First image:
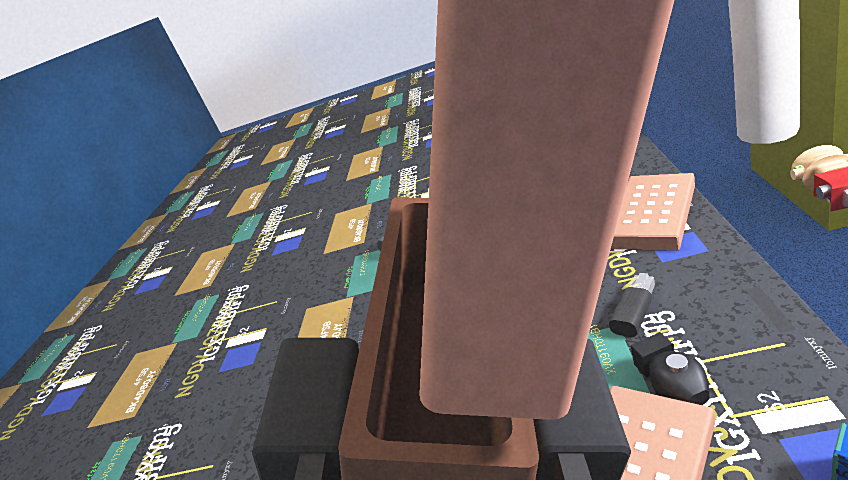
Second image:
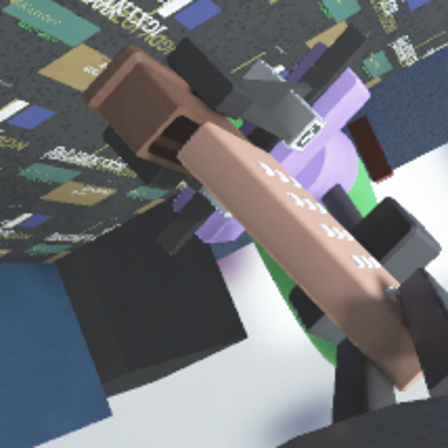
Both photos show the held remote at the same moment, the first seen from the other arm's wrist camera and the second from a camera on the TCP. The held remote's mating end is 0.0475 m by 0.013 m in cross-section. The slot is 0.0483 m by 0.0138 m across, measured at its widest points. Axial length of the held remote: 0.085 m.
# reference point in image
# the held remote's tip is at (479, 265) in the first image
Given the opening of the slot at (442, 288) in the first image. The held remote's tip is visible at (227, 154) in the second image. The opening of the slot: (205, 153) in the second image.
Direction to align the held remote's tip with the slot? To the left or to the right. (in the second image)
left

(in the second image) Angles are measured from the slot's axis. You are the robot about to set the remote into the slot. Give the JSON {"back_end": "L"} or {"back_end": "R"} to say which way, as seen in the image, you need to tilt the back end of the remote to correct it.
{"back_end": "L"}

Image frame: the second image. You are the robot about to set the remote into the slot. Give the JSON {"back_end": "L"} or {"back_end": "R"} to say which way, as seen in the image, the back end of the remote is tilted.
{"back_end": "R"}

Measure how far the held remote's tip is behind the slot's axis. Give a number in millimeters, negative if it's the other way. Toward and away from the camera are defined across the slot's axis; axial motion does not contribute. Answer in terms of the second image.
+0.6

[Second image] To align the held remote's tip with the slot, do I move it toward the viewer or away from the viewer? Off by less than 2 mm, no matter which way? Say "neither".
neither

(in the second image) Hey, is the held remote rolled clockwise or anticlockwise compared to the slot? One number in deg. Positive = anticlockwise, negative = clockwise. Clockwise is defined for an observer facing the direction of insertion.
+1

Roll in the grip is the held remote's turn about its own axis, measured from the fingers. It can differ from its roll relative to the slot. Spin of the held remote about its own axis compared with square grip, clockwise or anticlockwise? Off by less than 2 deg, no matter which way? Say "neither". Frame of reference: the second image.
neither

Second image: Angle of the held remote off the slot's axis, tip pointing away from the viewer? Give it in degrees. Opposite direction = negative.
-1
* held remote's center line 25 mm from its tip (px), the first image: (502, 53)
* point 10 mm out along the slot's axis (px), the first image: (445, 219)
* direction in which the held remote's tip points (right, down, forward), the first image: [-0.03, 0.85, 0.53]
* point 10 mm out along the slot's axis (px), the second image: (226, 175)
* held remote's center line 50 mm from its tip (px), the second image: (342, 271)
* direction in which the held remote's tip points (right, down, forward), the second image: [-0.69, -0.70, 0.18]
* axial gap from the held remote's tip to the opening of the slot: 4.6 mm
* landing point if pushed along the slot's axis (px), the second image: (217, 143)
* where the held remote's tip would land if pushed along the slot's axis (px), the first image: (477, 296)
